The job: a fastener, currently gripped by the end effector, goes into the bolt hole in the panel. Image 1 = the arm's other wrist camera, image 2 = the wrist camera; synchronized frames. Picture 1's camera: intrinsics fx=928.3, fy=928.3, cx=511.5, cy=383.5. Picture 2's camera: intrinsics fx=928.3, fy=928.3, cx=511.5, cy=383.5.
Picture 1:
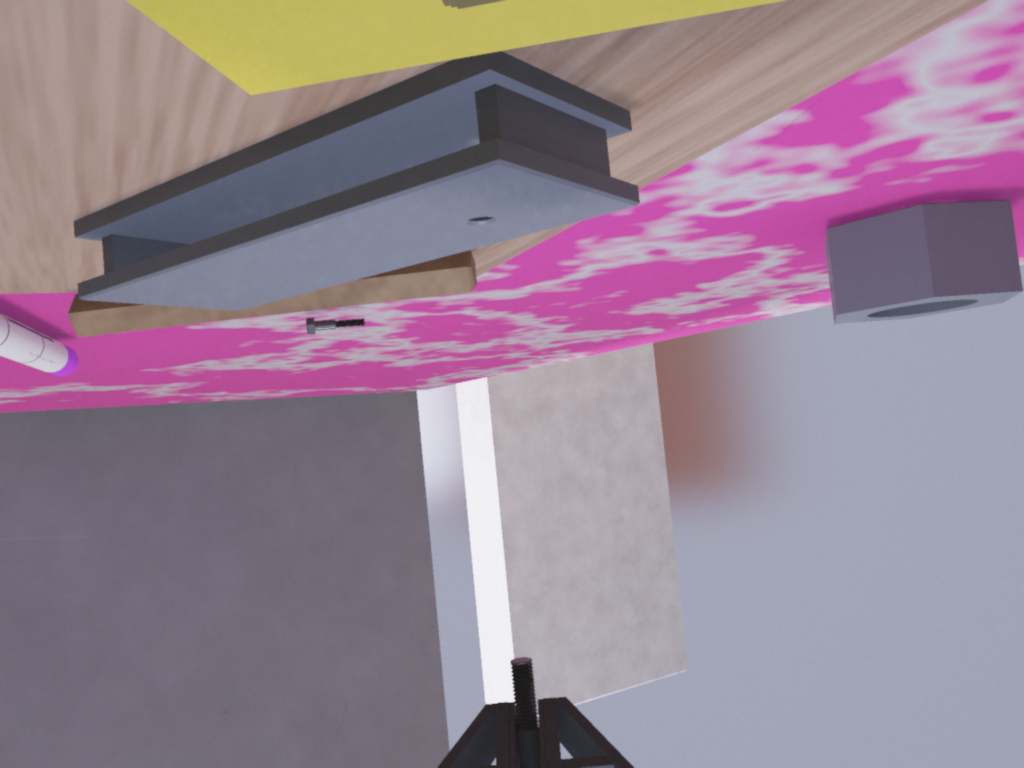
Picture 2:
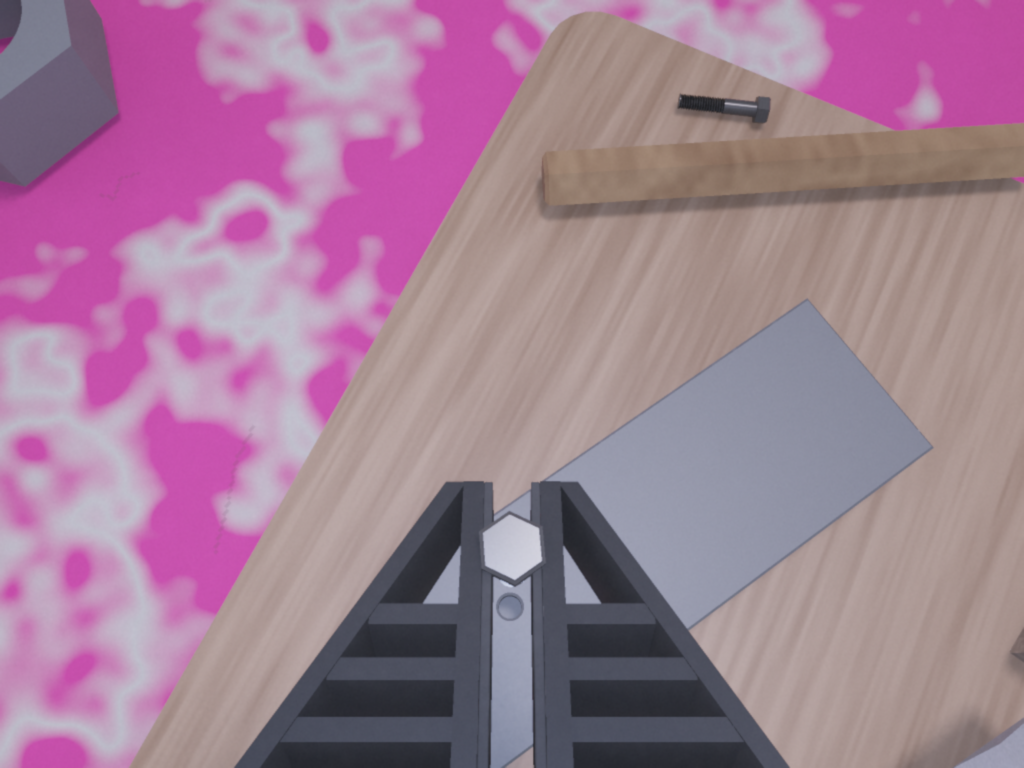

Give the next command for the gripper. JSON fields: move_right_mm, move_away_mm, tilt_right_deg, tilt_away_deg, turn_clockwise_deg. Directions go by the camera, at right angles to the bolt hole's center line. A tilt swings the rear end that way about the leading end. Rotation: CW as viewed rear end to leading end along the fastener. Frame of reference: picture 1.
{"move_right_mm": 0.3, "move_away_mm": 0.4, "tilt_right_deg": 0, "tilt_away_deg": 0, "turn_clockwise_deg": 0}
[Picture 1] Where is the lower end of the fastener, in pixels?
(520, 659)
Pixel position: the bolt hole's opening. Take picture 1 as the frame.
(481, 220)
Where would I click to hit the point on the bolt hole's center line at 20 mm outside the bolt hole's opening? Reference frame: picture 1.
(495, 370)
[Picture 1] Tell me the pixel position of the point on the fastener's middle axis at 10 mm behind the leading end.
(528, 739)
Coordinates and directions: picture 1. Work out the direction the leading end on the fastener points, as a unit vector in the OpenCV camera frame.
[-0.10, -0.99, 0.07]
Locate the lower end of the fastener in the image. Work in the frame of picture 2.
(512, 570)
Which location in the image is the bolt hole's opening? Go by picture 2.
(510, 606)
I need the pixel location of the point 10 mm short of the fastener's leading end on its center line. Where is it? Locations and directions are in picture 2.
(512, 557)
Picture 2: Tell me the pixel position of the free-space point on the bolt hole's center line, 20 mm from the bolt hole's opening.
(509, 596)
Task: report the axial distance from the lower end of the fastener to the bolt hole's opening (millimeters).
57.3
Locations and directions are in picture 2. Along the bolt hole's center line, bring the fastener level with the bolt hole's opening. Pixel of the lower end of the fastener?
(512, 609)
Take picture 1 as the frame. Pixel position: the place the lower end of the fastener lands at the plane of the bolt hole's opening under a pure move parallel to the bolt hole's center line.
(478, 220)
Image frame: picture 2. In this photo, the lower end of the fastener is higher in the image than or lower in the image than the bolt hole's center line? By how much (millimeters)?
0.4 mm lower
